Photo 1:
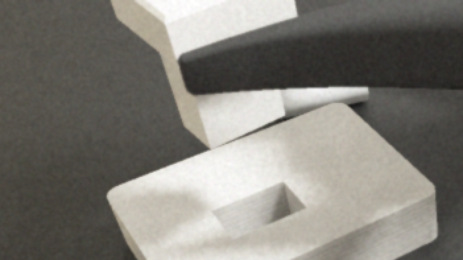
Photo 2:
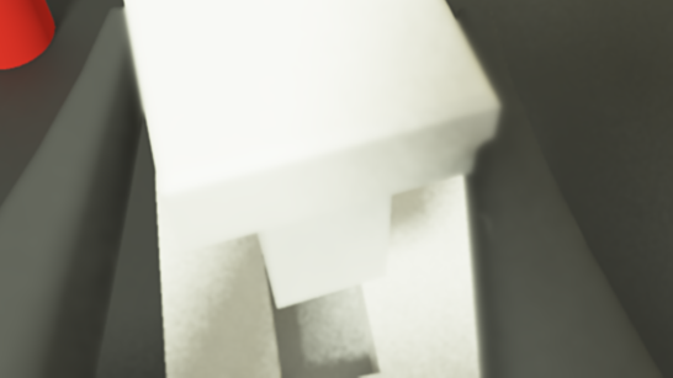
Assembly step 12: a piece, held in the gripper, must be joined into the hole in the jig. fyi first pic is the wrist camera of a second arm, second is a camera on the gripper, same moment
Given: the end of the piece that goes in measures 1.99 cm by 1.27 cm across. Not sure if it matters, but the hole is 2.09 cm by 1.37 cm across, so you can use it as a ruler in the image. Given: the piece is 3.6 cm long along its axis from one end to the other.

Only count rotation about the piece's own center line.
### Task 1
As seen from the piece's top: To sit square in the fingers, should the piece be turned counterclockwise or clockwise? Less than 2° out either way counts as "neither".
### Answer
clockwise
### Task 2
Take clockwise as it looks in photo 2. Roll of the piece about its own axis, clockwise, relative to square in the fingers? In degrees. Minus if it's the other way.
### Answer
-18
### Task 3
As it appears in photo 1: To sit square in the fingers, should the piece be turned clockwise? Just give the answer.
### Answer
yes
